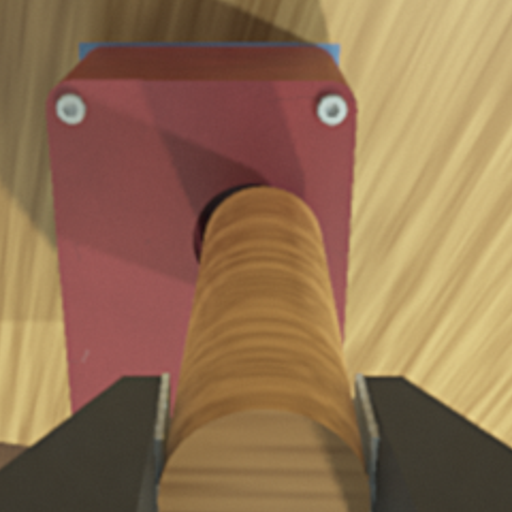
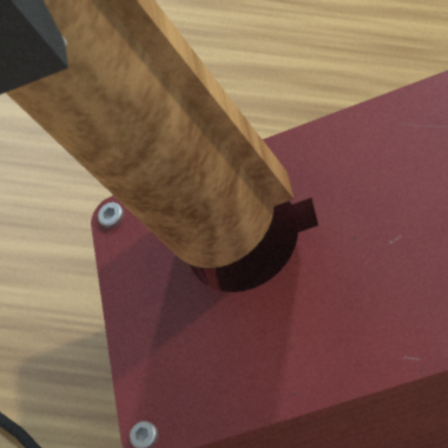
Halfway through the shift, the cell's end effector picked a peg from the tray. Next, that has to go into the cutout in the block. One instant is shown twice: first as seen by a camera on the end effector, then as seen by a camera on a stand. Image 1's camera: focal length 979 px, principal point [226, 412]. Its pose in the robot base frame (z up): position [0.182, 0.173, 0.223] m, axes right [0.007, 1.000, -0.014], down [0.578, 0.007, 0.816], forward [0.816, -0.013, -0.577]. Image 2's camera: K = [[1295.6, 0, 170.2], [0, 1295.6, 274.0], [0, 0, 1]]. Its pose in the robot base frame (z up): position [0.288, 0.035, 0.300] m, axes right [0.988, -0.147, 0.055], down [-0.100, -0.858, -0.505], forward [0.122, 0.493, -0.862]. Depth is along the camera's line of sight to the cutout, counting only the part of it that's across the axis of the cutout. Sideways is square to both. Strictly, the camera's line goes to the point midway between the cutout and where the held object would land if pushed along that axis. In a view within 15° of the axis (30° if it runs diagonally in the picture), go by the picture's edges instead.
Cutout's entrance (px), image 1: [250, 241]
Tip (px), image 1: [263, 245]
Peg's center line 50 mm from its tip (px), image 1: [263, 332]
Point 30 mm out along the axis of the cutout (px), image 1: [251, 289]
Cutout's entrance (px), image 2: [241, 237]
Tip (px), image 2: [218, 213]
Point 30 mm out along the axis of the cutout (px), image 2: [186, 171]
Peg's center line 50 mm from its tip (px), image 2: [108, 94]
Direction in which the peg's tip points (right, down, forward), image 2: [0.42, 0.38, 0.82]
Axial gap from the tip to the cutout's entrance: 8.1 mm
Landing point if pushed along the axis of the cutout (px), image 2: [232, 229]
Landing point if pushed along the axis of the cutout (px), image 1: [262, 233]

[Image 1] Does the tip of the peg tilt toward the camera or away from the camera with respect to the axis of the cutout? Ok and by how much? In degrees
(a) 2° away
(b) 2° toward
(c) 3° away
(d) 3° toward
a

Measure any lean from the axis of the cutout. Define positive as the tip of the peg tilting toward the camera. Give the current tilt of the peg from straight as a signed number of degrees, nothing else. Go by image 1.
-2

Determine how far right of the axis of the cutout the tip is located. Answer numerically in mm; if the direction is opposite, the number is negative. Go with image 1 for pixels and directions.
2.7

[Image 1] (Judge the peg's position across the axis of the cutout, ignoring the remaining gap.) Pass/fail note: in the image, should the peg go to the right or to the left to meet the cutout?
To the left

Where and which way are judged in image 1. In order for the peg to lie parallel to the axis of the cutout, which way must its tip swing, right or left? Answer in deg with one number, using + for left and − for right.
1

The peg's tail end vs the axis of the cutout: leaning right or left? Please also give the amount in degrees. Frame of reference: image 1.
Left, 1°

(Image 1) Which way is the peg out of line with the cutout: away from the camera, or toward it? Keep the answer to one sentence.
It is out of line toward the camera.

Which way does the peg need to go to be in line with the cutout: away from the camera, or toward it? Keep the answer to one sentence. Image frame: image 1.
It needs to go away from the camera.
